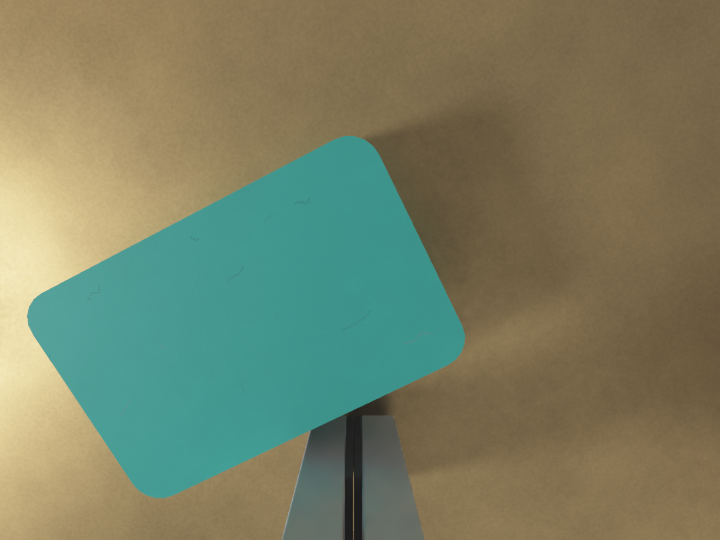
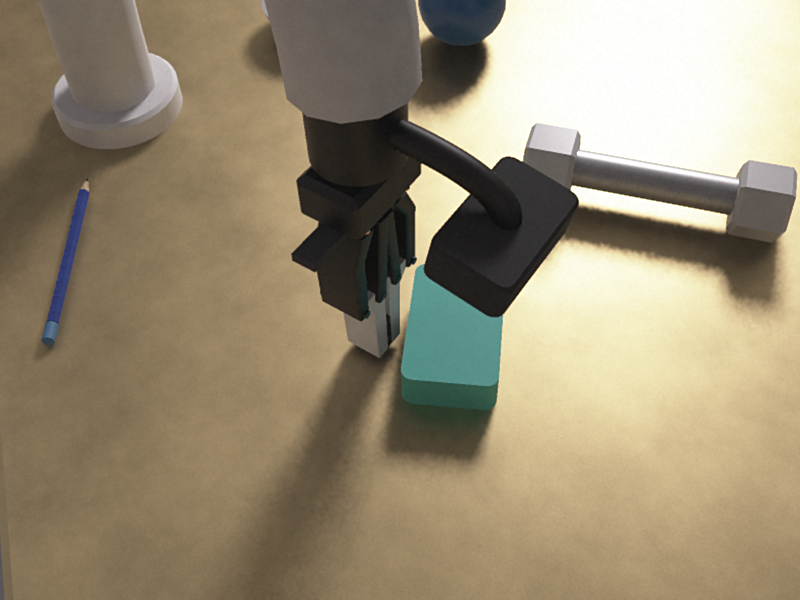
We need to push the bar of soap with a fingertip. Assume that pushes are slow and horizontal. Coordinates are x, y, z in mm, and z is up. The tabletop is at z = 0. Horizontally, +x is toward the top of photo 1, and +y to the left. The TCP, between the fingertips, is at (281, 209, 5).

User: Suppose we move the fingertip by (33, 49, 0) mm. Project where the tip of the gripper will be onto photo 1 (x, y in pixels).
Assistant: (161, 337)

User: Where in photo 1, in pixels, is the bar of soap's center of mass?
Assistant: (258, 314)

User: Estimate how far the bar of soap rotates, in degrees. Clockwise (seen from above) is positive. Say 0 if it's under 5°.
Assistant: 39

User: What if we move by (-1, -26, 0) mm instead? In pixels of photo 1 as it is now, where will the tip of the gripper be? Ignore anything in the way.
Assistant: (448, 459)
